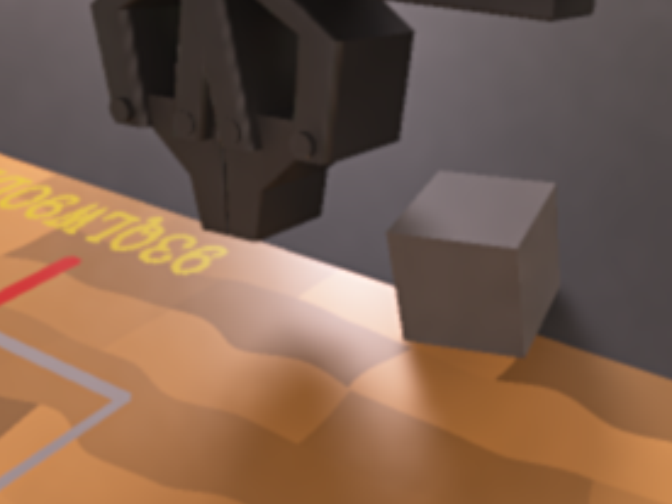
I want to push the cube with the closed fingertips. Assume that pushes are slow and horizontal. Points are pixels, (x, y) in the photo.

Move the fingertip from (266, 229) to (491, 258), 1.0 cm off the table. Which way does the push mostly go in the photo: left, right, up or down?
right

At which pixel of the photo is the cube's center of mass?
(480, 261)

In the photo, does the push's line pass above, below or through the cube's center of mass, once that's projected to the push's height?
Above it

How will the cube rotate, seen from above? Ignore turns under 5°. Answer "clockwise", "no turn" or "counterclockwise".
clockwise
